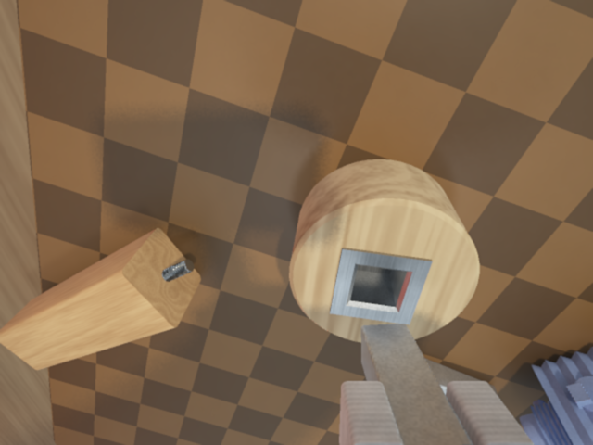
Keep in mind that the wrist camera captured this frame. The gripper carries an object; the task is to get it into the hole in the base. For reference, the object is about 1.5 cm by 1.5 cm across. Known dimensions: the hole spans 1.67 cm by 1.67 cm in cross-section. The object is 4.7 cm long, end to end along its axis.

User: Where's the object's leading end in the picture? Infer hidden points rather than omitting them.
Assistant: (383, 344)

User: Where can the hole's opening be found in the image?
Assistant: (377, 289)

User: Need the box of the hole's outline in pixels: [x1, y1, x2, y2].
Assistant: [350, 267, 407, 309]

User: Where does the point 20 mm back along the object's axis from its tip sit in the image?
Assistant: (400, 385)

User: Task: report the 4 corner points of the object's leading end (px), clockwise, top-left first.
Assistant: (360, 325), (406, 323), (405, 362), (361, 365)

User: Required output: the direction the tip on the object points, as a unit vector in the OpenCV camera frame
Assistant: [0.00, -0.25, 0.97]

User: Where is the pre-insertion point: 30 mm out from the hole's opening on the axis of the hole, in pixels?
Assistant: (387, 361)

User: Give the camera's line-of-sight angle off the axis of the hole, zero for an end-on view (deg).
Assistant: 42°

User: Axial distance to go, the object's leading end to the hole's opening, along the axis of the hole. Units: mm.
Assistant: 13.2 mm

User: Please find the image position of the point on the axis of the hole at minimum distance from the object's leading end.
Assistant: (381, 317)

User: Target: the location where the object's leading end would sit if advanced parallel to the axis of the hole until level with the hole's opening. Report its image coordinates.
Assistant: (379, 315)

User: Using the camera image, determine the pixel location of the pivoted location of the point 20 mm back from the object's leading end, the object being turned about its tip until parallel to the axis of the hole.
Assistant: (390, 400)

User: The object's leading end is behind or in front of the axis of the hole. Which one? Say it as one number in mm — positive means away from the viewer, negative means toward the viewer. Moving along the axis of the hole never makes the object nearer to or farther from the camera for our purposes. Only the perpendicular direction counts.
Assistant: 12.6

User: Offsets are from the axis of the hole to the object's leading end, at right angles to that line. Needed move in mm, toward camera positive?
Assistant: 12.6 mm

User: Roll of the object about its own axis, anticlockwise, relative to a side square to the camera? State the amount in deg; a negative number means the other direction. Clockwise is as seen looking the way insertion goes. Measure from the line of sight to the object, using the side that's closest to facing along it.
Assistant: -19

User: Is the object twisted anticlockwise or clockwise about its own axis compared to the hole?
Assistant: Anticlockwise

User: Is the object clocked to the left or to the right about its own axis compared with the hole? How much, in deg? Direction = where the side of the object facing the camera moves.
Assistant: Left, 10°

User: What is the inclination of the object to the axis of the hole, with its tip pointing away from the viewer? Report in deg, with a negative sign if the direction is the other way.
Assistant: 15

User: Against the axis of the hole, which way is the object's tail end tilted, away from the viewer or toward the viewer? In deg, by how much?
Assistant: Toward, 15°

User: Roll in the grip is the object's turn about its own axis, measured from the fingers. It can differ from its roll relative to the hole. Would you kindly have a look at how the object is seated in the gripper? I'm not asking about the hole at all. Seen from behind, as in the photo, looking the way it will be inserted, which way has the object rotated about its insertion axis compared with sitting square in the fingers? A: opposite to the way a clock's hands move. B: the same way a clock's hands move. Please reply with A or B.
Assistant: A

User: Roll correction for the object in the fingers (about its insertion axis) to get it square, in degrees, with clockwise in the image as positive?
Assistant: 3°

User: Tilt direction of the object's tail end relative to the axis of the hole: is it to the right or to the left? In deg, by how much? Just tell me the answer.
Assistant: Right, 9°

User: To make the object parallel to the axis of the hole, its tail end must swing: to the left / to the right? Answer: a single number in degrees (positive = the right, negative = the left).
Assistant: -9
